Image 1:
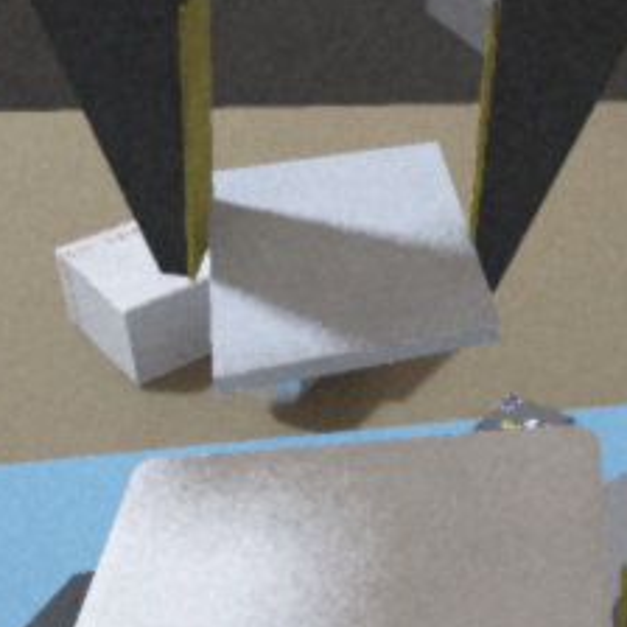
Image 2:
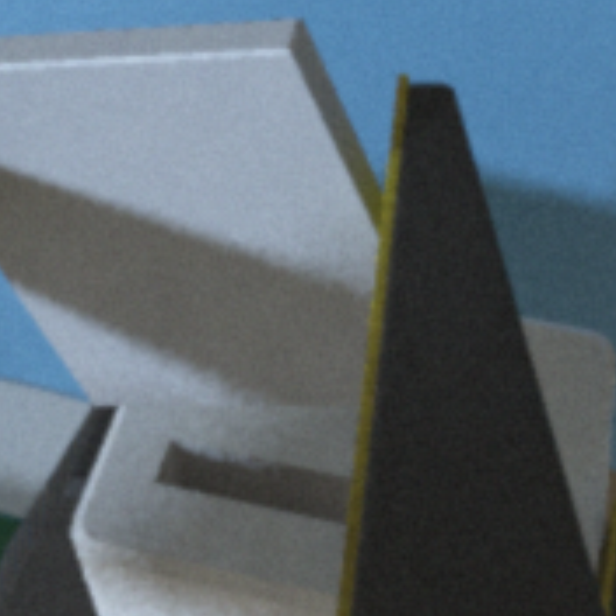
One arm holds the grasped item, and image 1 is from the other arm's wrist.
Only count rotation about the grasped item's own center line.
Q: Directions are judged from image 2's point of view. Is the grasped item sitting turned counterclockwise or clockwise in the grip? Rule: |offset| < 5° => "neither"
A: clockwise
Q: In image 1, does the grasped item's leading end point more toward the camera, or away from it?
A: toward
